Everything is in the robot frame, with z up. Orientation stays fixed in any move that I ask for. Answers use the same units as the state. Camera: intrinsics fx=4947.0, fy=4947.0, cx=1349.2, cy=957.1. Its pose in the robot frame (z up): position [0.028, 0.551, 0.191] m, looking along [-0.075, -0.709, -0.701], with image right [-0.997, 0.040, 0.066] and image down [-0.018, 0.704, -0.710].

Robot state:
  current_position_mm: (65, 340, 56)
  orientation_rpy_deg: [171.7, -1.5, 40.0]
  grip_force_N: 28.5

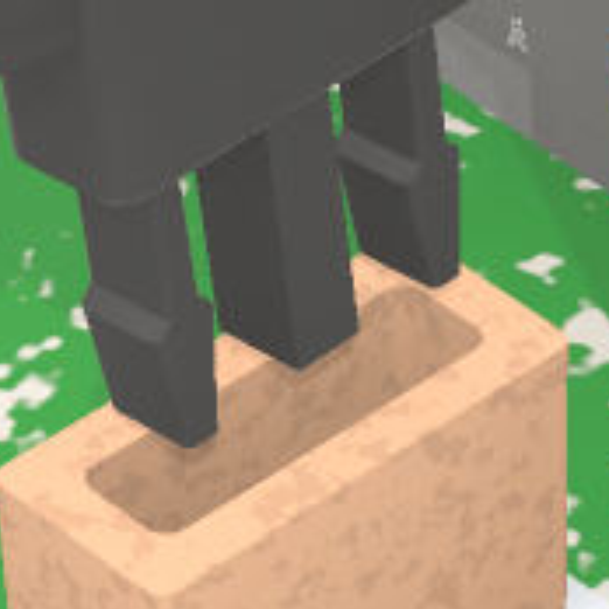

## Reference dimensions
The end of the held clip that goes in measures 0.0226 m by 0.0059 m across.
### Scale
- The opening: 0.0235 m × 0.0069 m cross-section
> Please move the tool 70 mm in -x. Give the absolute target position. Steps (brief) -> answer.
Now at (65, 340, 56)
Move by (-70, 0, 0)
x: 65 - 70 = -5
y: 340 + 0 = 340
z: 56 + 0 = 56
Final answer: (-5, 340, 56)
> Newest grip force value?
28.5 N
